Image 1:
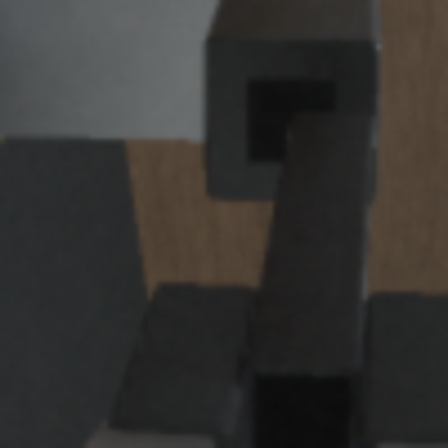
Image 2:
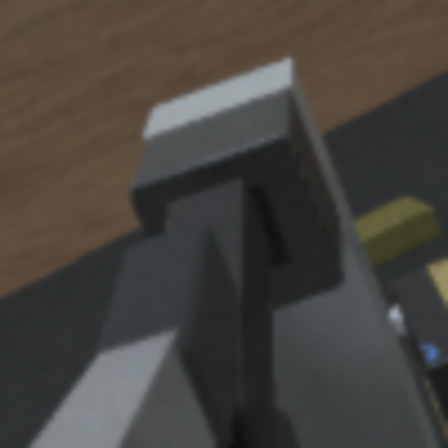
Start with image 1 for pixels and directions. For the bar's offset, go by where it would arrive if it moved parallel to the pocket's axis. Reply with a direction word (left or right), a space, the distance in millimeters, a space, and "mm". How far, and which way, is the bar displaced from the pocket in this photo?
right 5 mm
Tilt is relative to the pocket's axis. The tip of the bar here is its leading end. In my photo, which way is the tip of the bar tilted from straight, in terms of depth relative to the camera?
Toward the camera
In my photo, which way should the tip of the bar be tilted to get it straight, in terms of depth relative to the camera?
Away from the camera
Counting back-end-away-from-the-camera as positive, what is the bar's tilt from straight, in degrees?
1.7 degrees
